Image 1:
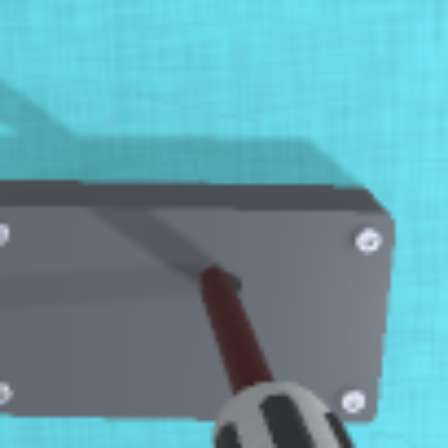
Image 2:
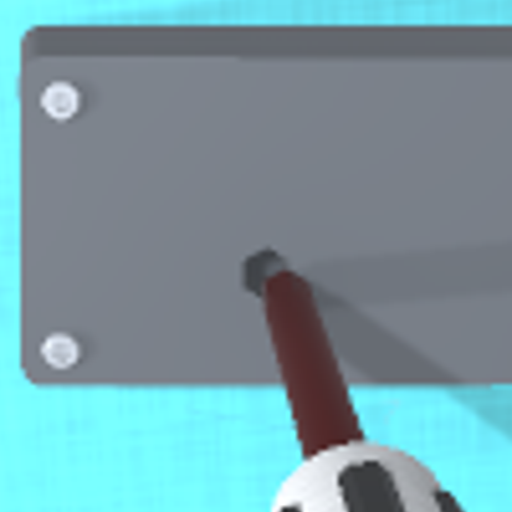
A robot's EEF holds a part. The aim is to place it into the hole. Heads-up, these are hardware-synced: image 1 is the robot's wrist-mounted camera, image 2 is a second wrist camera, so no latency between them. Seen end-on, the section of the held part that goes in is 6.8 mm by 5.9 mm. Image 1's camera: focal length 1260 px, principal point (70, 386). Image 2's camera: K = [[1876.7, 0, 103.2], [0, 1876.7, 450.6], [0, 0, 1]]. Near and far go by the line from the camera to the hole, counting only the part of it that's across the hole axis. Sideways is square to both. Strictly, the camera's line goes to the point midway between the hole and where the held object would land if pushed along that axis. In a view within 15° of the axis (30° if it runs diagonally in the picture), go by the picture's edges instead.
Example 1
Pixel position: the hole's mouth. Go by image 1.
(224, 288)

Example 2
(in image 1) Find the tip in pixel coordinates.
(213, 280)

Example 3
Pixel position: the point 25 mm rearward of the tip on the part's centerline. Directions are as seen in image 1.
(228, 319)

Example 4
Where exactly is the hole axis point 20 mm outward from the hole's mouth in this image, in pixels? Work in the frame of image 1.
(232, 317)

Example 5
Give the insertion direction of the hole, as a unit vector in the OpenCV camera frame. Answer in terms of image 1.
[0.04, -0.35, 0.94]

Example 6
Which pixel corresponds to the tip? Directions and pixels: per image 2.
(284, 292)

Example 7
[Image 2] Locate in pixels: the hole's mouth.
(266, 274)

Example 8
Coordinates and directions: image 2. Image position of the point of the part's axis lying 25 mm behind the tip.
(303, 350)

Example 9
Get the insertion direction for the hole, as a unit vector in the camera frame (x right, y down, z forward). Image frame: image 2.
[-0.04, -0.37, 0.93]

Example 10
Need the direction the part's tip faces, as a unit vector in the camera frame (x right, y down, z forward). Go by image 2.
[0.00, -0.36, 0.93]

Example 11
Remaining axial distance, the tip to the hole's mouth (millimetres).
1.7 mm

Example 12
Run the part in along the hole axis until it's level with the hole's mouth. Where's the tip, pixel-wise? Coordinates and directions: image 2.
(283, 288)

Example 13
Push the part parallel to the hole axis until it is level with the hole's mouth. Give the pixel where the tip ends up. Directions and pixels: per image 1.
(213, 277)

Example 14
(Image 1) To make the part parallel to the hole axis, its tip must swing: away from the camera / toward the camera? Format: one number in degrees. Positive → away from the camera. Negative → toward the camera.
1

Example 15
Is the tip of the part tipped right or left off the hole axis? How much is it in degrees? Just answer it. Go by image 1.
2° left

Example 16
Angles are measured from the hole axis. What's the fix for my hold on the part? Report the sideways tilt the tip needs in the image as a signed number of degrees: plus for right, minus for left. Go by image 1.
2°

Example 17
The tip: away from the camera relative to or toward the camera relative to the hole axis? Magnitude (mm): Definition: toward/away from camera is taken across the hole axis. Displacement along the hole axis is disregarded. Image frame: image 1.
2.7 mm toward

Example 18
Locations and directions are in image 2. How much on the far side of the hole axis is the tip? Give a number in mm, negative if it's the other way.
2.9

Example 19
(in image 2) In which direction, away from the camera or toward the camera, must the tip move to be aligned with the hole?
Toward
